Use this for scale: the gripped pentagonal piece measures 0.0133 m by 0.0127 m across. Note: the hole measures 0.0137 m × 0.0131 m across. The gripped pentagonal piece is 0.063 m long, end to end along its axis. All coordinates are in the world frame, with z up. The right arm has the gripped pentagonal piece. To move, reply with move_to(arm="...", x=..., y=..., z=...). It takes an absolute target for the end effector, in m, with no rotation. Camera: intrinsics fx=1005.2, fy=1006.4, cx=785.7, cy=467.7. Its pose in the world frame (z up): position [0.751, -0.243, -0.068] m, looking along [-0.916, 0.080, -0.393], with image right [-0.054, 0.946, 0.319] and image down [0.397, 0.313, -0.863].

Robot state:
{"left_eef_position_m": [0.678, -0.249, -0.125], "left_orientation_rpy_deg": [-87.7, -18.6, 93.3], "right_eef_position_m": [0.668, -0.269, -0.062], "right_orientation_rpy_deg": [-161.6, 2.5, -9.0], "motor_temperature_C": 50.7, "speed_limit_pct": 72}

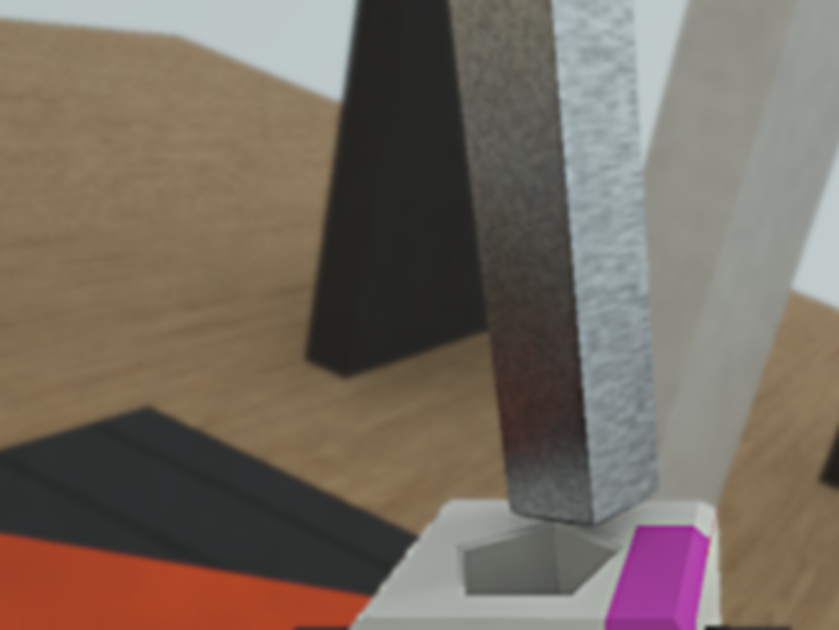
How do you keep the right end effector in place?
move_to(arm="right", x=0.668, y=-0.269, z=-0.062)
